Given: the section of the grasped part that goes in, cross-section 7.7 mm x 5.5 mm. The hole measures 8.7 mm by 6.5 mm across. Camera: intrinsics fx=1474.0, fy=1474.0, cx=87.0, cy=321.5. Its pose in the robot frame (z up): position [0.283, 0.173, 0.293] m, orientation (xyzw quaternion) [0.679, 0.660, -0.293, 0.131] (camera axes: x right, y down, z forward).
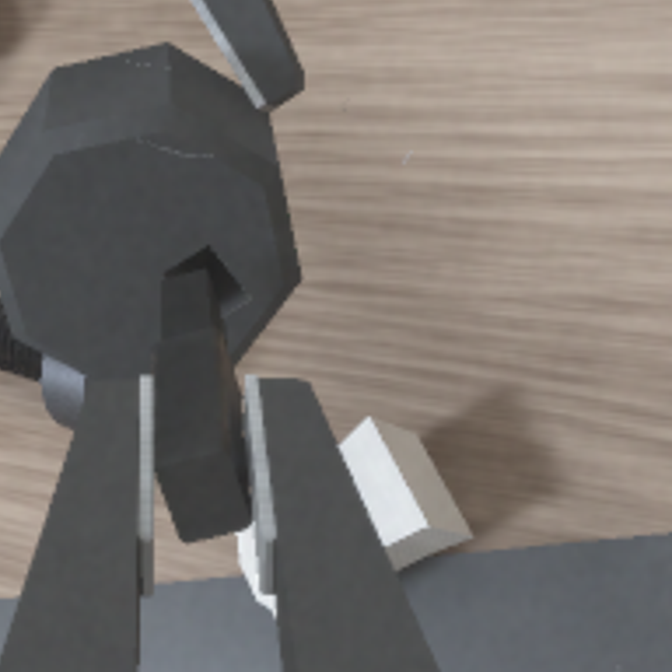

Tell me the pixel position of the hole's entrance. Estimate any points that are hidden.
(207, 286)
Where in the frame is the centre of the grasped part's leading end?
(193, 301)
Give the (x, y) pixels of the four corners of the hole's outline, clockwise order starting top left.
(163, 274), (209, 245), (250, 299), (205, 326)
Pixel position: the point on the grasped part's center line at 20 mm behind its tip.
(198, 393)
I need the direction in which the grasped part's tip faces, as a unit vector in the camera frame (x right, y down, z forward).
[0.04, -0.49, 0.87]
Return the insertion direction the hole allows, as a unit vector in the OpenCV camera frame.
[0.04, -0.49, 0.87]
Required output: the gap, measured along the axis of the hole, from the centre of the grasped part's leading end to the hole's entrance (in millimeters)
4.2
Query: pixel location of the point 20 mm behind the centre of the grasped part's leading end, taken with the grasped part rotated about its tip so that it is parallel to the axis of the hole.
(198, 393)
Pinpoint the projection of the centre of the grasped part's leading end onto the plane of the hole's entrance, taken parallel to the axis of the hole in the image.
(192, 284)
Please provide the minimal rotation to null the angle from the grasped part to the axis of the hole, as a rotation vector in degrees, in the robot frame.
[0, 0, 0]
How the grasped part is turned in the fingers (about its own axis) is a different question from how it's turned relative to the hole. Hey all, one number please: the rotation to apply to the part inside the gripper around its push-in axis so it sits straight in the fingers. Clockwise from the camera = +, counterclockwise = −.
16°
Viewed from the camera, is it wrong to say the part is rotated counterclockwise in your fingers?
No
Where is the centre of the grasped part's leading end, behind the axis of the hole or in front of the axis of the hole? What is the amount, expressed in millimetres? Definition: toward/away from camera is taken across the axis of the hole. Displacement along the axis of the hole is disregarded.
0.5 mm in front
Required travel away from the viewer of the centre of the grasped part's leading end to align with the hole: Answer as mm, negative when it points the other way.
0.5
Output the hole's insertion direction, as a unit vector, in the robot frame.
[-0.68, -0.42, -0.61]
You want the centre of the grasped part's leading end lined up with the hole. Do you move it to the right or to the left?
right
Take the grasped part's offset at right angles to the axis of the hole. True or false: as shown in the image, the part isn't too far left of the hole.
False
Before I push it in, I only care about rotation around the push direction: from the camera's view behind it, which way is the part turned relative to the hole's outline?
Clockwise
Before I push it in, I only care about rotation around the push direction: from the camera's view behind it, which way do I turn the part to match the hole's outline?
Counterclockwise
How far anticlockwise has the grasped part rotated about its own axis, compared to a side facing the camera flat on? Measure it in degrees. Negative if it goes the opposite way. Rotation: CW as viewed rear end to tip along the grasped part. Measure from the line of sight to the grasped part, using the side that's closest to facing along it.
13
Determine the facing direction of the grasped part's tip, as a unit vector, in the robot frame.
[-0.68, -0.42, -0.61]
